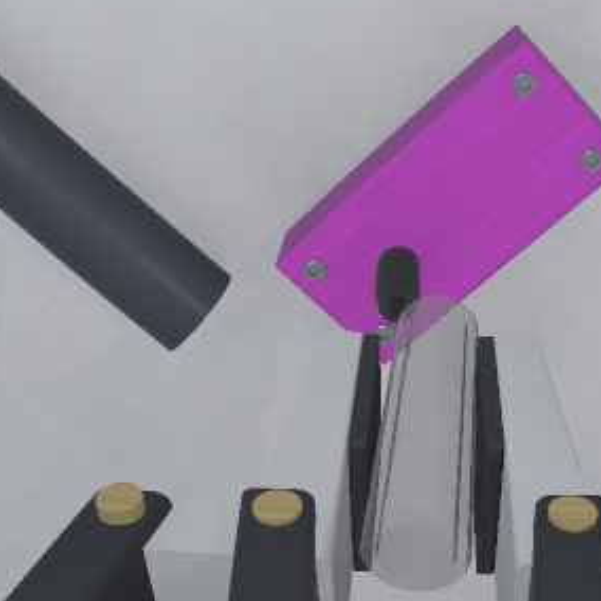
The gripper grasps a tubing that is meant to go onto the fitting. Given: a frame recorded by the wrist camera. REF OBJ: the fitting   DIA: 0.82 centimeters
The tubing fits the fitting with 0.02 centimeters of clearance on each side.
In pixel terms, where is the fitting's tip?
x=397, y=306
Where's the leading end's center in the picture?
x=438, y=329
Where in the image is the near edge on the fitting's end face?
x=396, y=289
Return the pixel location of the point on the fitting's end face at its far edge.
x=397, y=322
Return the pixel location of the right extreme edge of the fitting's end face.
x=415, y=306
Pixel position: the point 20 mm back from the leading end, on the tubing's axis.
x=430, y=409
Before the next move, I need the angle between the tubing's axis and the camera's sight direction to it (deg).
31
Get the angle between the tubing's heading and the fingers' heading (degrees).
3
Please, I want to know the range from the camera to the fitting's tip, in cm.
15.7 cm
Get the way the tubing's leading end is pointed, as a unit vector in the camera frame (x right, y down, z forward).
[0.04, -0.52, 0.85]
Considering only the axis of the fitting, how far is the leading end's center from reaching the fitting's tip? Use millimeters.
22.3 mm
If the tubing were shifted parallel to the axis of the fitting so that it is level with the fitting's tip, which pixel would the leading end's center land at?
x=435, y=267
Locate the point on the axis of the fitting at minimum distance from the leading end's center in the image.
x=394, y=373
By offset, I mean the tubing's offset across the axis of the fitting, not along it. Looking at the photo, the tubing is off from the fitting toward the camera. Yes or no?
Yes
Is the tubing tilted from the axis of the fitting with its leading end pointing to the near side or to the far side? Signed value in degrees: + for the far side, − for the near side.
-2
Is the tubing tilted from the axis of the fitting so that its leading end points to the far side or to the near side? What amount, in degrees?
2° to the near side
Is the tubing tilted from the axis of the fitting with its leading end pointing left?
No
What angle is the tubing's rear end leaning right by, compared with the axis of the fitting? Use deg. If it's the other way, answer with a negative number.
-4
